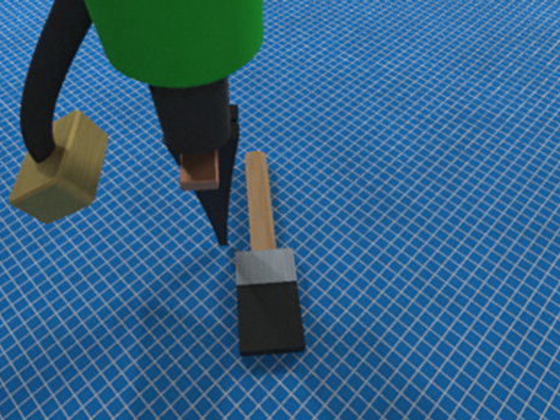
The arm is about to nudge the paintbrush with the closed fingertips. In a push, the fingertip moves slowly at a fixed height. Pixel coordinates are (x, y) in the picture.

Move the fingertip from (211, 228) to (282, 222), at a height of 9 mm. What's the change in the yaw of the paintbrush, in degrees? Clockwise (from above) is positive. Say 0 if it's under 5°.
20
